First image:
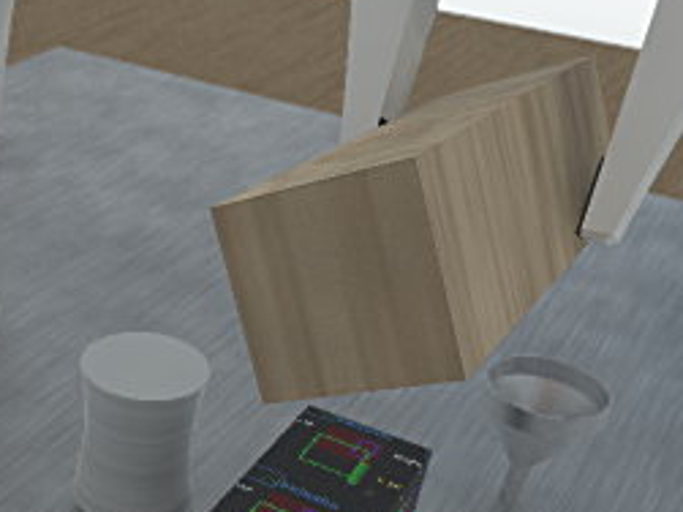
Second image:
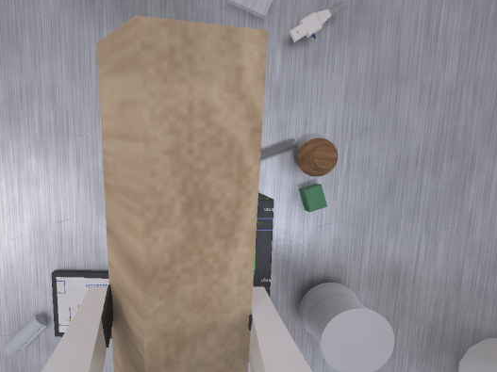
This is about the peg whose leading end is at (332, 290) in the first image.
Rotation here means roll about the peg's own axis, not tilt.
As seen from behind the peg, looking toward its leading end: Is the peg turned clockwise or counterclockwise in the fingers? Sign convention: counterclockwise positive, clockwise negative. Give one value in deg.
-25
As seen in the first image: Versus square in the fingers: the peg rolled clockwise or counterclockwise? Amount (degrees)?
counterclockwise, 25°
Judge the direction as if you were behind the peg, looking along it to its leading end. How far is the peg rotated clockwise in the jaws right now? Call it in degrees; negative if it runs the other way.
25
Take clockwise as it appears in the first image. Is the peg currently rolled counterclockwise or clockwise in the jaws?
counterclockwise
